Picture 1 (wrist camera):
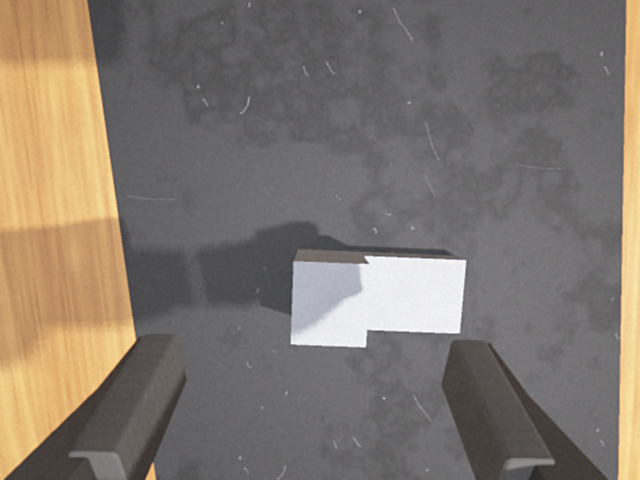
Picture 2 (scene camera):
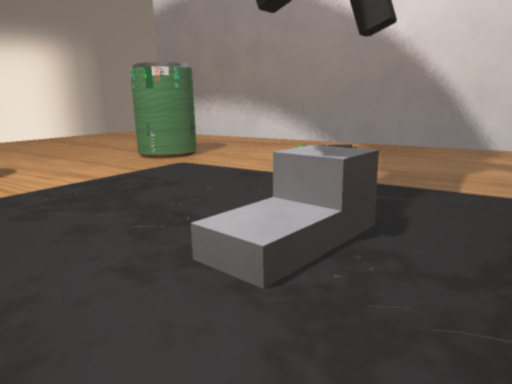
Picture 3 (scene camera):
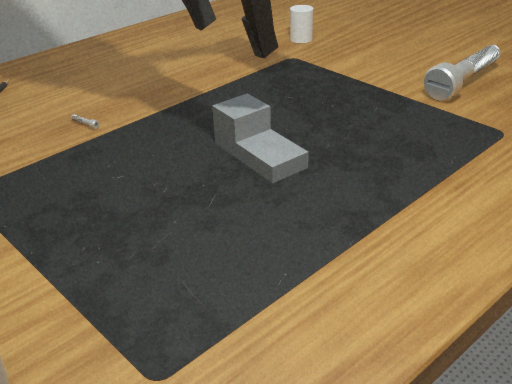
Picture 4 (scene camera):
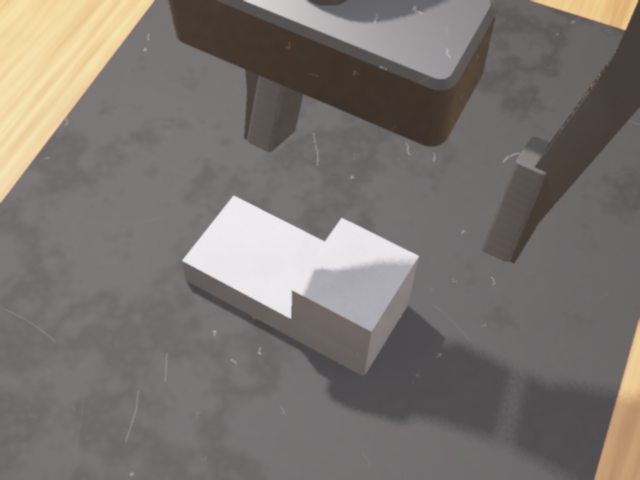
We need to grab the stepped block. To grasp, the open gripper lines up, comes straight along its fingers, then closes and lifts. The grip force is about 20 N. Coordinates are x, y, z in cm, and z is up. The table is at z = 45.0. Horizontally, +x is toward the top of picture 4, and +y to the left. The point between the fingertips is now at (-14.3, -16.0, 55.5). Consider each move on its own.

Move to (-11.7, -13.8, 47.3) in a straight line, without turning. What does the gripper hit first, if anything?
The stepped block

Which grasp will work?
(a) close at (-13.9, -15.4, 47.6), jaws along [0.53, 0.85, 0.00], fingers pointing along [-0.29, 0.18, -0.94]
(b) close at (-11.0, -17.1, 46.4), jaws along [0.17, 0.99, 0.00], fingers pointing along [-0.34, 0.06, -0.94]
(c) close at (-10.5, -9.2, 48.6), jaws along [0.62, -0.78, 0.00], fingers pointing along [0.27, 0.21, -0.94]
(a)

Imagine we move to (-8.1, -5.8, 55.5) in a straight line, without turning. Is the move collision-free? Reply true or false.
true

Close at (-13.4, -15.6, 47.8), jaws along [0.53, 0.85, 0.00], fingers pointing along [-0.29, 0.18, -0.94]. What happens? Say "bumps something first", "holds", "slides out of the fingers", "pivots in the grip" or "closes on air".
holds

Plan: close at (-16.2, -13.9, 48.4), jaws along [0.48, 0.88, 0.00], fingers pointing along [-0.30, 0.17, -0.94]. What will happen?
It's held firmly, and lifts cleanly.

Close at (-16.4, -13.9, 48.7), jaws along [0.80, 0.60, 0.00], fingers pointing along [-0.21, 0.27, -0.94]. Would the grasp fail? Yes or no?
Yes
